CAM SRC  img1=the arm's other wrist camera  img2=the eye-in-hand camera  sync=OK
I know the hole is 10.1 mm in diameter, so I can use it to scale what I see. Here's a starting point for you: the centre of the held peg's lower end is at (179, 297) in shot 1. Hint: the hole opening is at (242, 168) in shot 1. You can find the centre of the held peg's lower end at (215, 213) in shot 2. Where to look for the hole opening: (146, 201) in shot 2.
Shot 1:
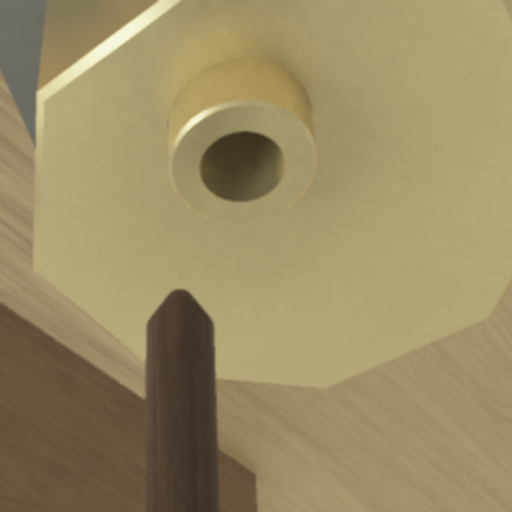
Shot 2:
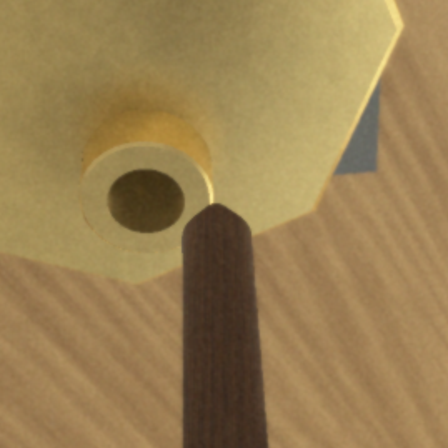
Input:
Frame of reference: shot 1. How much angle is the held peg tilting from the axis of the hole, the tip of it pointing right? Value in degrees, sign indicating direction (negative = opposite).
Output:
0

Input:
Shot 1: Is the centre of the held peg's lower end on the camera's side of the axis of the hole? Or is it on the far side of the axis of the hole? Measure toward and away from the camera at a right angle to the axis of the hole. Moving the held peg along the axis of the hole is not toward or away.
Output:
far side

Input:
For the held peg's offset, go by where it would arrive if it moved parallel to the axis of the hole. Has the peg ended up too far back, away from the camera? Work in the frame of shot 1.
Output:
Yes

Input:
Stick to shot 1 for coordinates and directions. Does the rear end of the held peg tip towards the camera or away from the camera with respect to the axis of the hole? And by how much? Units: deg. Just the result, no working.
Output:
away, 1°

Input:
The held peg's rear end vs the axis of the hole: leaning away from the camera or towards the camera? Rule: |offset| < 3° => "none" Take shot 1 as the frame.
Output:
none
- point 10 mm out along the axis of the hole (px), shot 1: (245, 228)
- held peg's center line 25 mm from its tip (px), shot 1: (181, 475)
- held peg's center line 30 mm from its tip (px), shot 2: (223, 394)
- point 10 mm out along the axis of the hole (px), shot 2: (144, 250)
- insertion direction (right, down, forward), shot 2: [-0.02, -0.73, 0.68]
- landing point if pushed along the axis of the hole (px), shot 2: (213, 153)
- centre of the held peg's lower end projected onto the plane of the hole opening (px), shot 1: (179, 224)
